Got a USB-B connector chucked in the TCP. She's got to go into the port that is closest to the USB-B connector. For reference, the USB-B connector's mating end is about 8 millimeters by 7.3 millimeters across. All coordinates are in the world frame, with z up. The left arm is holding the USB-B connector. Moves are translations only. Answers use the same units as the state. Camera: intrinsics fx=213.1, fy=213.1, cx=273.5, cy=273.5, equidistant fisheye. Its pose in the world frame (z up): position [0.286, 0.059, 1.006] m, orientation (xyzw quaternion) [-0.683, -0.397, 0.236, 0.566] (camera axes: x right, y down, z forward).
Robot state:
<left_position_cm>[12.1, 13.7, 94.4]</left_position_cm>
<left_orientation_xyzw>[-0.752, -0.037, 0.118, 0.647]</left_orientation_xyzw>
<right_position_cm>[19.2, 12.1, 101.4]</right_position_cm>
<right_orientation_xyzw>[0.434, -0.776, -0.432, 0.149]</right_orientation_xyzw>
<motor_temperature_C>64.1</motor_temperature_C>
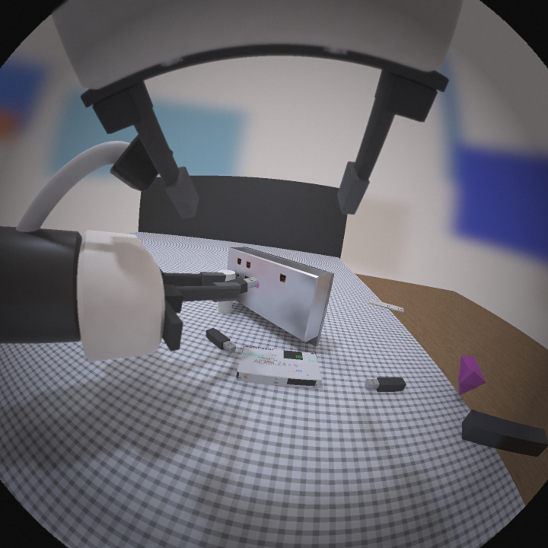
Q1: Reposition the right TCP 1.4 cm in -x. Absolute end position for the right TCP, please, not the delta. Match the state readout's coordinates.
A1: [17.8, 12.1, 101.4]

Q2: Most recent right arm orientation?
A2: [0.434, -0.776, -0.432, 0.149]
